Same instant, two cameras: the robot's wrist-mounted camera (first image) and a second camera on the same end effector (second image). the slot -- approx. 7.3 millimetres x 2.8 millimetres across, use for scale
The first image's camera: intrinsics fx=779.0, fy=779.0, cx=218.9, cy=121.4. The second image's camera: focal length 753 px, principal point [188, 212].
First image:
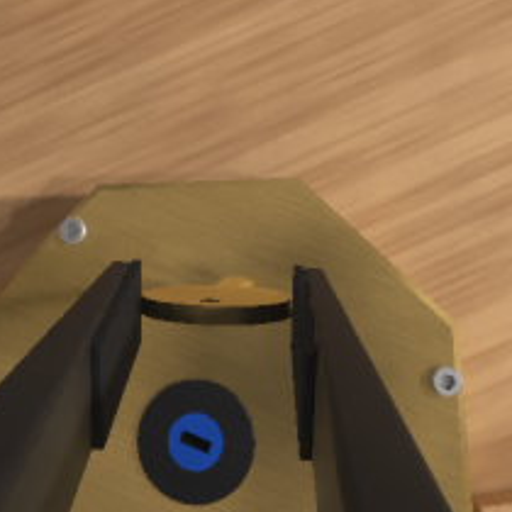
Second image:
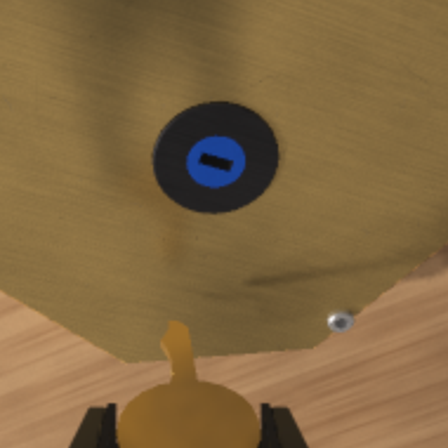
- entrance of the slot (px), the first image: [195, 441]
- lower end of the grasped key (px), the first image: [241, 281]
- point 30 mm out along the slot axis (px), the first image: [175, 474]
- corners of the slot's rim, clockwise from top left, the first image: [182, 429], [212, 442], [207, 454], [178, 441]
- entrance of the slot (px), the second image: [216, 162]
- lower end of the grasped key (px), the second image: [172, 324]
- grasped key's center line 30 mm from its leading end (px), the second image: [185, 415]
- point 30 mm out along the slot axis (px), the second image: [229, 243]
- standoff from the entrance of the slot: 10.5 mm
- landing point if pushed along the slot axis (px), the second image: [170, 295]
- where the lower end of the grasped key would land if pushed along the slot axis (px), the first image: [244, 280]

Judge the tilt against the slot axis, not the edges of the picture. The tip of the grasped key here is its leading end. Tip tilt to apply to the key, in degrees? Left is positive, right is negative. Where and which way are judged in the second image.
-4°

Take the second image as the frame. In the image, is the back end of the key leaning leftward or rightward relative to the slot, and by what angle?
Rightward, 4°

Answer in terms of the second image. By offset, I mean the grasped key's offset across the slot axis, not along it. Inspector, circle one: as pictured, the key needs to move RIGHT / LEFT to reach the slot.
Right

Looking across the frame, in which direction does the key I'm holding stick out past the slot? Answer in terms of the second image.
To the left.

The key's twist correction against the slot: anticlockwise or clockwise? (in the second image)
The twist correction is clockwise.

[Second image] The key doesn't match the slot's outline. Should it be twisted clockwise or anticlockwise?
clockwise

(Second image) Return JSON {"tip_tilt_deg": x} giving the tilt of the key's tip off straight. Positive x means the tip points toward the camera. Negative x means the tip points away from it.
{"tip_tilt_deg": -6}

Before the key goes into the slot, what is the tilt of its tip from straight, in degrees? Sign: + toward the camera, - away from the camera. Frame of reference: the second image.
-6°

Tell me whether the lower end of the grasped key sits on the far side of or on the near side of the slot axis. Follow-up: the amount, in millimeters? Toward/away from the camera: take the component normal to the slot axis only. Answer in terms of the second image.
far side, 35.6 mm

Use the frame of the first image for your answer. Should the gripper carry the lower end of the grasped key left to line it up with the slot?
yes

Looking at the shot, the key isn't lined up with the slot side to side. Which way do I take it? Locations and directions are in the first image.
Left

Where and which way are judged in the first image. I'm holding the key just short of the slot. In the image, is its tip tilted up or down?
Up

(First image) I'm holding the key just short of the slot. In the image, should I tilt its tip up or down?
Down
